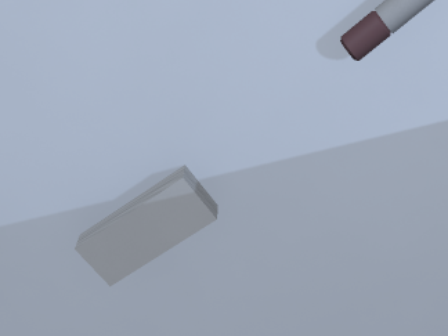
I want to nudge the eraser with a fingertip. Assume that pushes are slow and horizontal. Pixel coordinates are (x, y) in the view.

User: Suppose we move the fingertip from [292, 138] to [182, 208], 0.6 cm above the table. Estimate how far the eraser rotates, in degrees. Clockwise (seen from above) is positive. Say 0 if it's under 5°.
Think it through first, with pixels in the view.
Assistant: In the view, it goes mostly left.
The center of mass is at [146, 227].
The push's line passes through the center of mass.
Pushing left, through the center of mass, slides it with almost no turn.
Answer: 0
